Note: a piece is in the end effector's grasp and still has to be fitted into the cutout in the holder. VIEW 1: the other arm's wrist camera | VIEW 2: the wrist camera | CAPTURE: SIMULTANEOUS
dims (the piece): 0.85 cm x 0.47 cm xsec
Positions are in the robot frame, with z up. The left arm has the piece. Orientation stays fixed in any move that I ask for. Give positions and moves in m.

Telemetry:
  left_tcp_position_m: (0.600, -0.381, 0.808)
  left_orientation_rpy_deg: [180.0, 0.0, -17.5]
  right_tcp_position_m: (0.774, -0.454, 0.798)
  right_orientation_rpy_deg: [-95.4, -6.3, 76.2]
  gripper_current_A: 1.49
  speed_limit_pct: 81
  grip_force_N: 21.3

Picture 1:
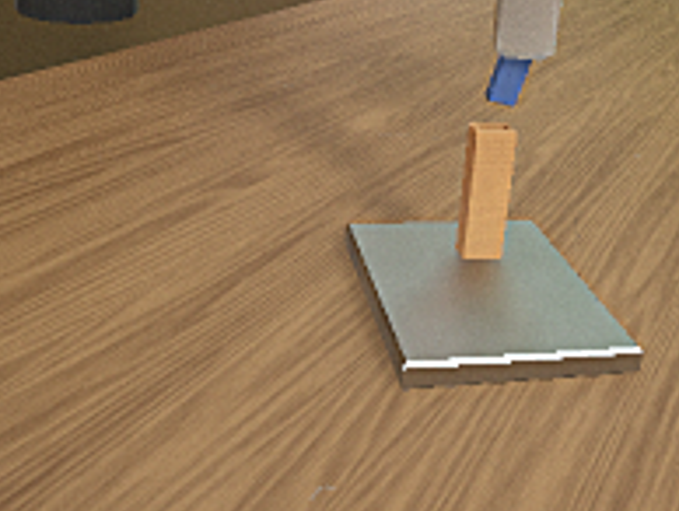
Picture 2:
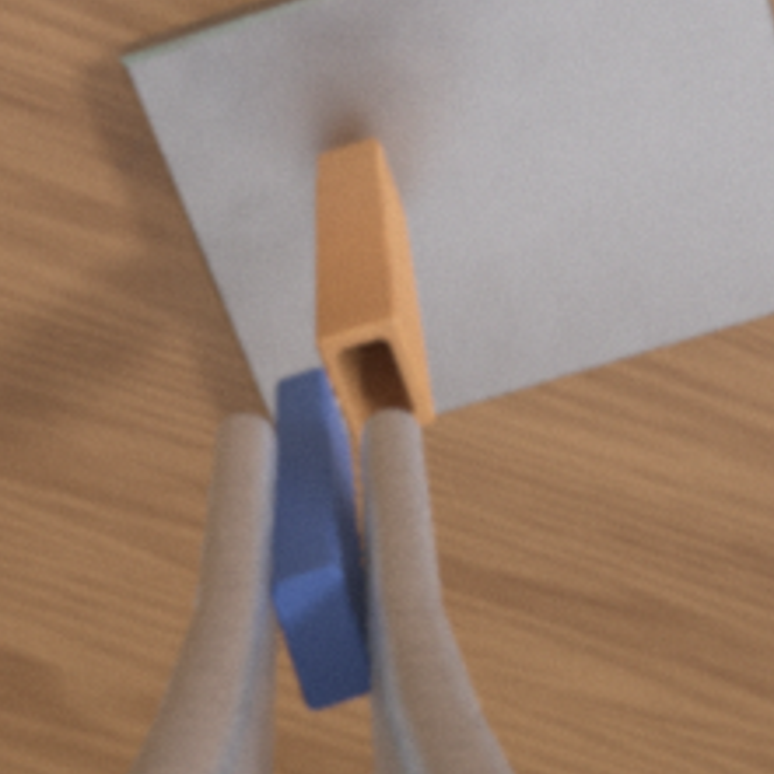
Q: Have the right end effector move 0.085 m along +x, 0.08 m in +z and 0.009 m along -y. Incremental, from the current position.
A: (0.085, -0.009, 0.080)
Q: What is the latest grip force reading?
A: 21.3 N
